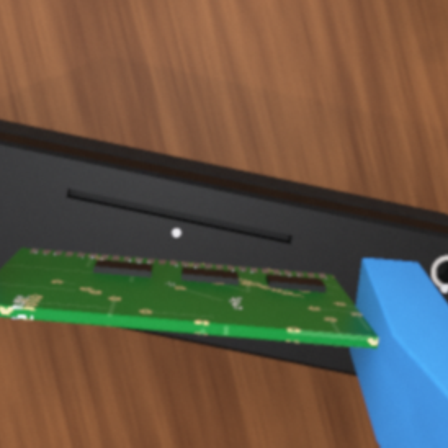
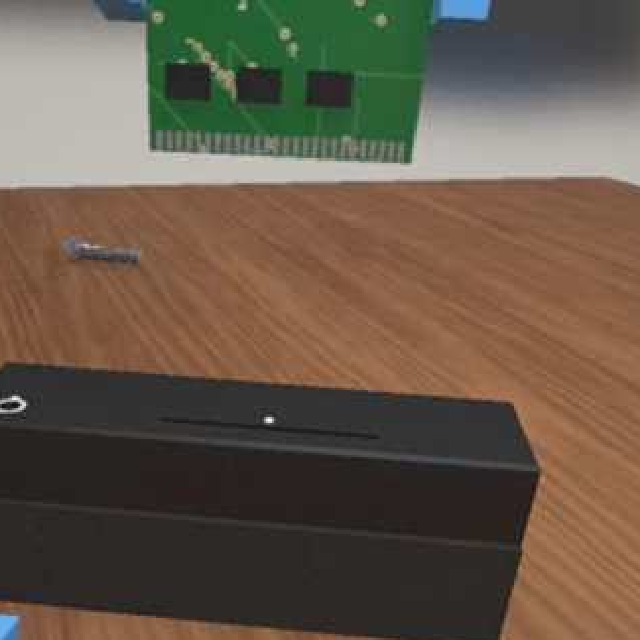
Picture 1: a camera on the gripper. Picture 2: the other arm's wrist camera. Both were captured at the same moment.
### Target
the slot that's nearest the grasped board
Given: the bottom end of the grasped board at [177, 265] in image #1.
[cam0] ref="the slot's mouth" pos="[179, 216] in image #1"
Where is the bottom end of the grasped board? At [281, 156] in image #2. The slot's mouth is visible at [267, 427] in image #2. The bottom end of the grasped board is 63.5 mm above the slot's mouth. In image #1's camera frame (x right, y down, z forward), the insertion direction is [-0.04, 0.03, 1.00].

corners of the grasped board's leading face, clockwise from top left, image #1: [26, 247], [327, 274], [326, 283], [25, 257]
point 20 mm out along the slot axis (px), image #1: [179, 229]
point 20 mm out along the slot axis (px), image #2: [271, 352]
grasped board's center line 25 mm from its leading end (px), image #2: [288, 16]
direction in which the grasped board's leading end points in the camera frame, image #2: [-0.05, 0.85, 0.52]
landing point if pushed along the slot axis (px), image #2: [267, 428]
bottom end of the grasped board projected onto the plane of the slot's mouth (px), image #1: [180, 215]

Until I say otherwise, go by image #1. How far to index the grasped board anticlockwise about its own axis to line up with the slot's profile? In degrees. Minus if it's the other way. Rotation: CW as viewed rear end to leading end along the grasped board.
-7

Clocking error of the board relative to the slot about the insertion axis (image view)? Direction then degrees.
CCW 7 deg

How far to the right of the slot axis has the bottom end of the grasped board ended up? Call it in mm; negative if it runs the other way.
0.0
